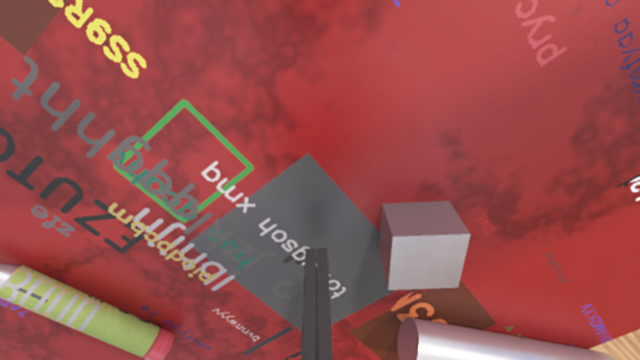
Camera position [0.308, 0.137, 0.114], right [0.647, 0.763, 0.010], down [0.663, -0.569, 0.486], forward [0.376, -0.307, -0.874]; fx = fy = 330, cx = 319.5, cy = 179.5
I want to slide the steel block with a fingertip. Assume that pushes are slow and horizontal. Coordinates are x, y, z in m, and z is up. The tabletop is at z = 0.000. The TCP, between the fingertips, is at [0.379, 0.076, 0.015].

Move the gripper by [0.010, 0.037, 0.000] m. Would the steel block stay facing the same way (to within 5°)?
No.

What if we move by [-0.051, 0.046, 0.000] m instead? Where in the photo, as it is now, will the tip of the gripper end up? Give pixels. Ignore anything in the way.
[322, 95]
